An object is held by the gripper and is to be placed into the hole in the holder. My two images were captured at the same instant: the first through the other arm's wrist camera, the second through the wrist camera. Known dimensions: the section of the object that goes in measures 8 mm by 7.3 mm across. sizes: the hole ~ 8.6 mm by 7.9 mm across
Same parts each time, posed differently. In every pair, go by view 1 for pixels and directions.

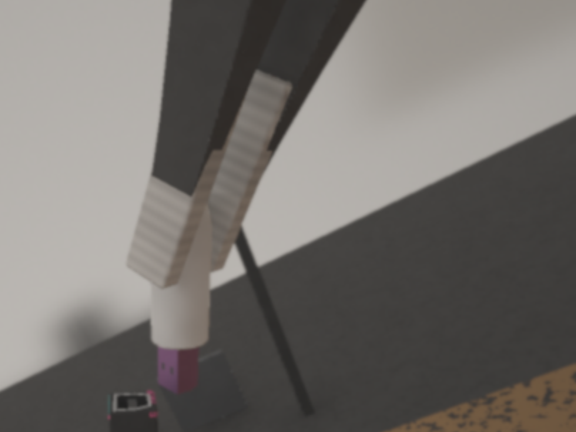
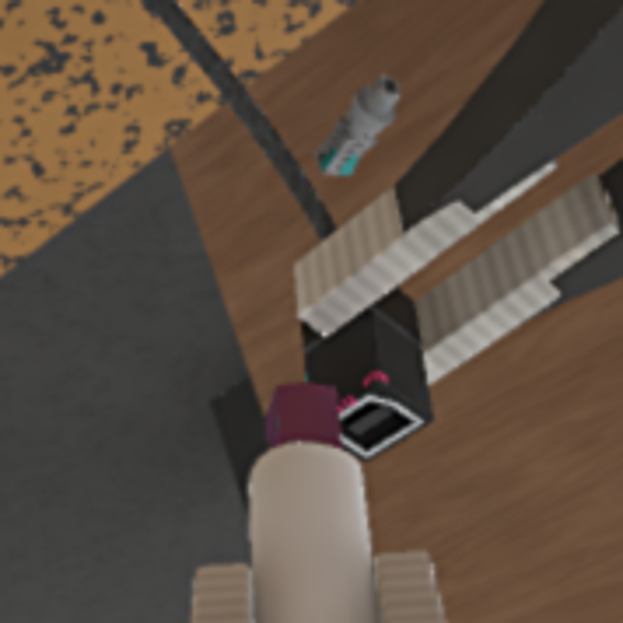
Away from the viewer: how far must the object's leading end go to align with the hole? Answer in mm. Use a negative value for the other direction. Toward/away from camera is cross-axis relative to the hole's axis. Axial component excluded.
-2.6

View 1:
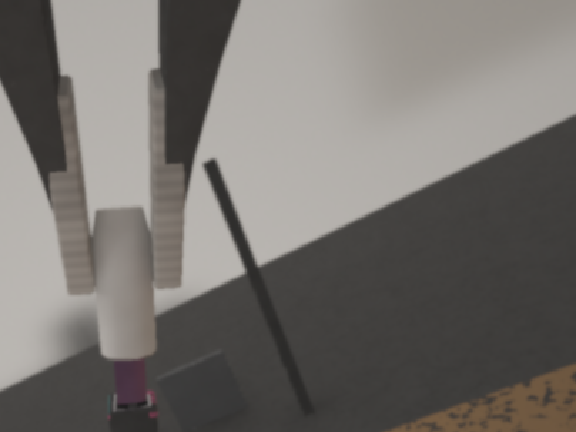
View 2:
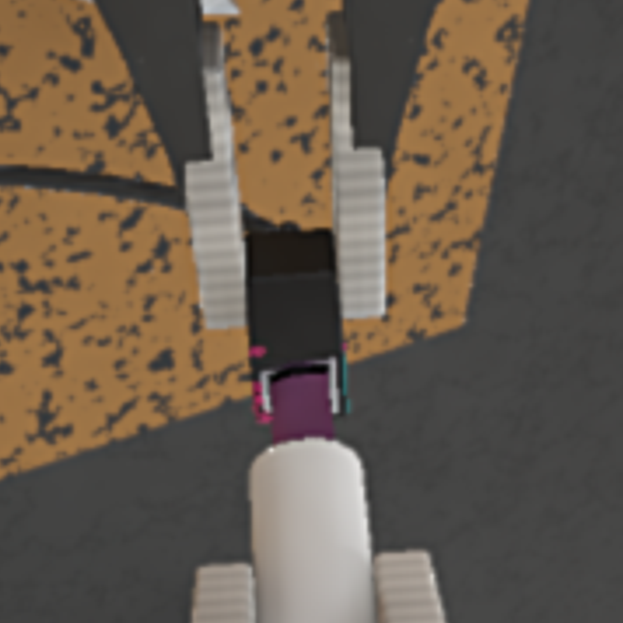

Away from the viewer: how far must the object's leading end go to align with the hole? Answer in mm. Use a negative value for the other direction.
0.0

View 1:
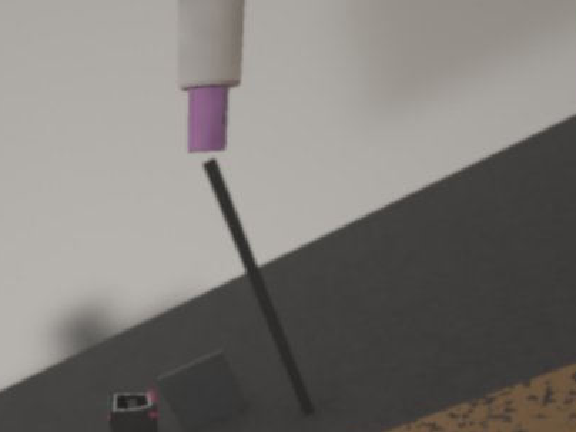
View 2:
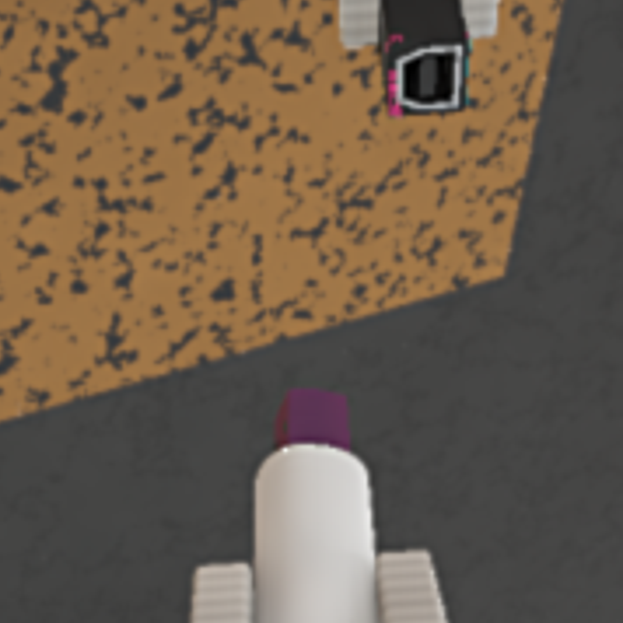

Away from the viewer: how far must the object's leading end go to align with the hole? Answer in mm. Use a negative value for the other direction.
-13.7

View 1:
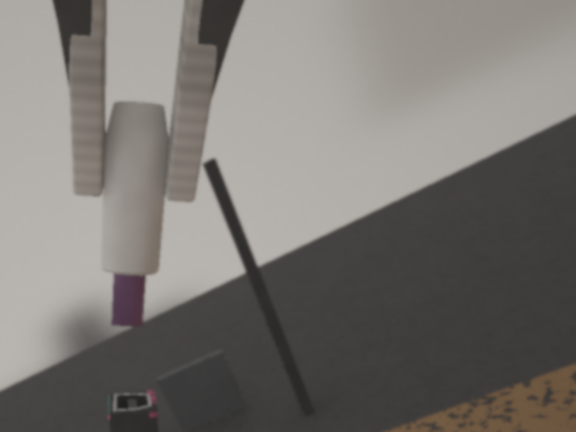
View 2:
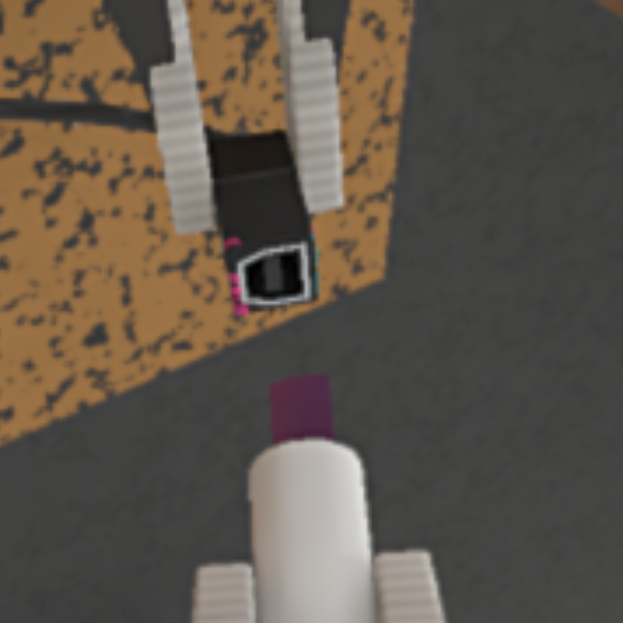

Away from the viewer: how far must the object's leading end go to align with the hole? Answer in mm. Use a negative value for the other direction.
-1.8

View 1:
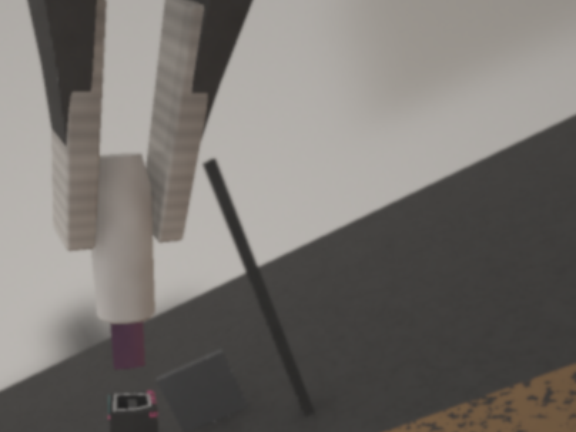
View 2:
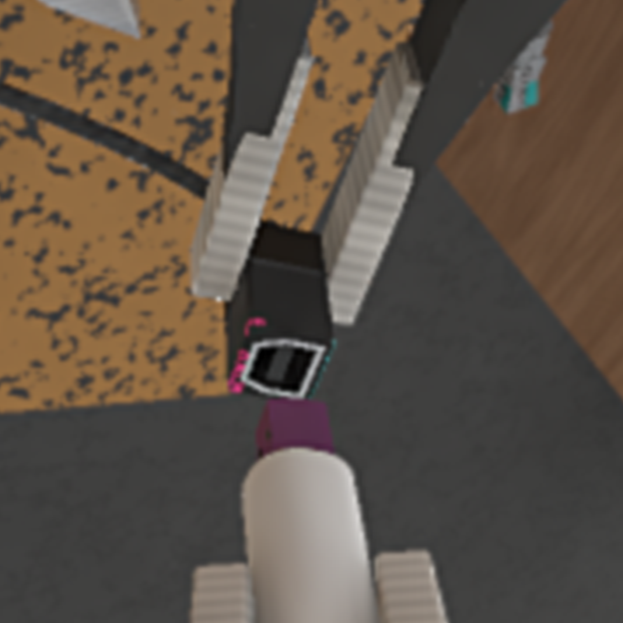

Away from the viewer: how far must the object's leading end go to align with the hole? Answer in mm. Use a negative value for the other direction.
+1.4
